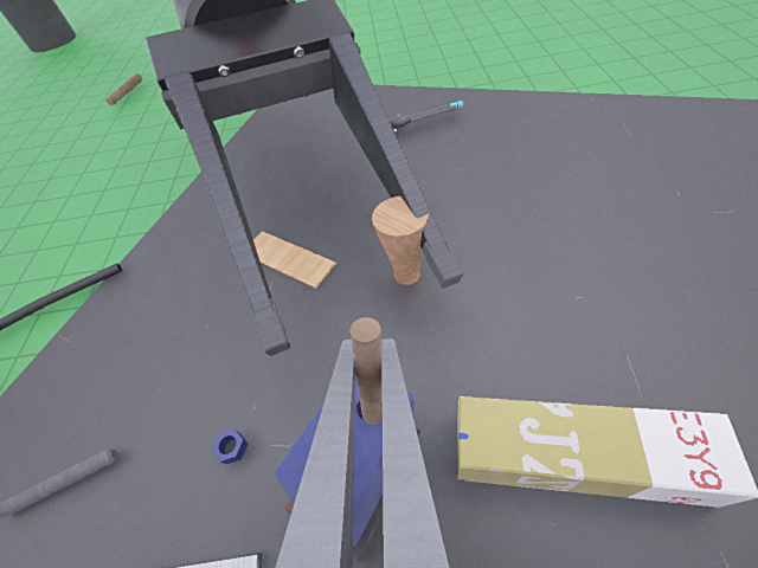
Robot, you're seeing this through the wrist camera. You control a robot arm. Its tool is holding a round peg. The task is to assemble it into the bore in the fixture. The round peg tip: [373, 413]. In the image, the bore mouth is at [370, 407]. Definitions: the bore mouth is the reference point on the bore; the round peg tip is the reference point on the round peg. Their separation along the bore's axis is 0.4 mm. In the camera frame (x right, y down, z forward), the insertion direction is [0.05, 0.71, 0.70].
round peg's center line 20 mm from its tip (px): [370, 378]
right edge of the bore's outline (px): [385, 405]
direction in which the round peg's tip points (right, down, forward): [0.03, 0.69, 0.72]
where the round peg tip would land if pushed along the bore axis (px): [373, 414]
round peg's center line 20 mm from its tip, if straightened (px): [368, 376]
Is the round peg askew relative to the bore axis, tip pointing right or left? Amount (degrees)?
left, 1°
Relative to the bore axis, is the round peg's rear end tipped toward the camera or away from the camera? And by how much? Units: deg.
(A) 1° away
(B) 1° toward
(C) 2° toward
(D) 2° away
C
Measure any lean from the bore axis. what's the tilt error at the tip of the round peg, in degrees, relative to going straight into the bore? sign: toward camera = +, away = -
-2°
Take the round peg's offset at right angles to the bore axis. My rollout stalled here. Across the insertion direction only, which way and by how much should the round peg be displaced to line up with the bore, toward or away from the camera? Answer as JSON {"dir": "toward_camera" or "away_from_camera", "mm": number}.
{"dir": "away_from_camera", "mm": 2.2}
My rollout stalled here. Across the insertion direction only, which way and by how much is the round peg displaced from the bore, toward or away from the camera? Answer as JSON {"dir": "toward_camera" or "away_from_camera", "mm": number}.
{"dir": "toward_camera", "mm": 2.2}
